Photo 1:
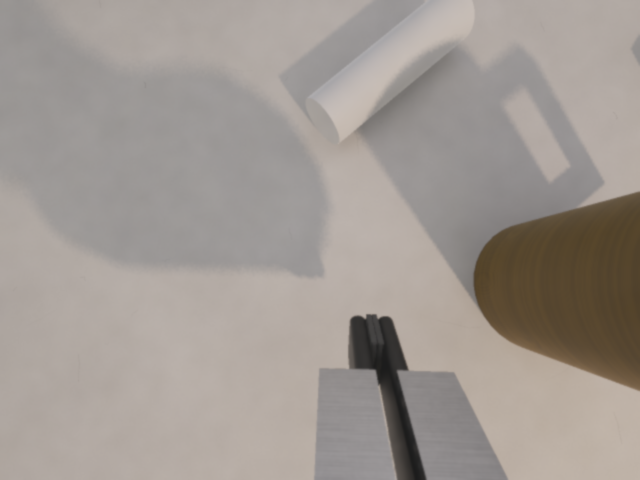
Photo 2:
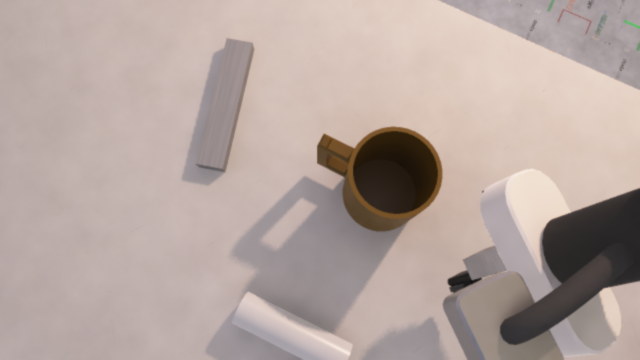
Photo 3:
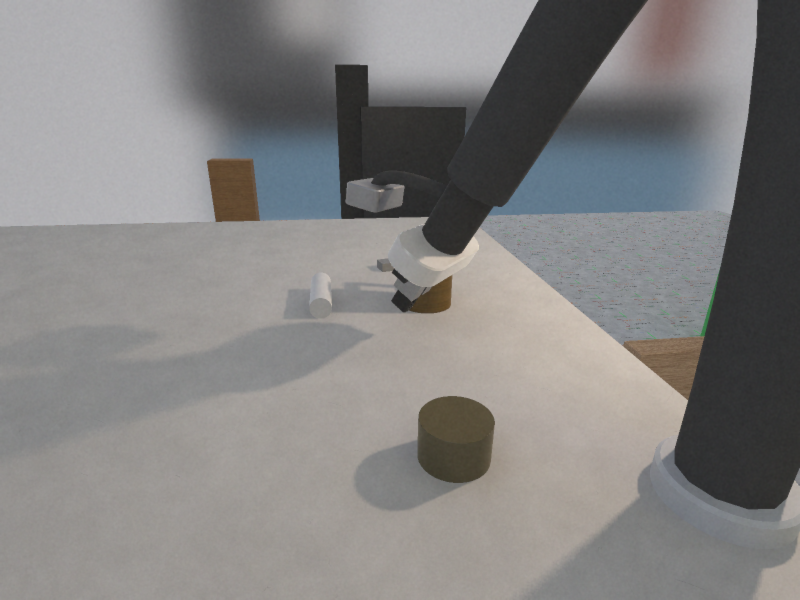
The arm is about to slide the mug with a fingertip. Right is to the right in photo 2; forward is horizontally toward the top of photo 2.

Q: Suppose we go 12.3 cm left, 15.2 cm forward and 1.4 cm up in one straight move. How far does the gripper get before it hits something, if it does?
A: About 4.8 cm
